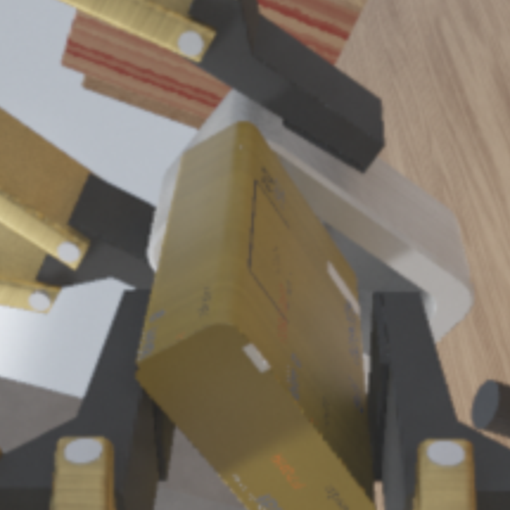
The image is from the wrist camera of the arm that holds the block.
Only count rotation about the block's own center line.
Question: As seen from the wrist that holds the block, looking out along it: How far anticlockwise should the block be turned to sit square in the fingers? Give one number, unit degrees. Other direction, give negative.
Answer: -32
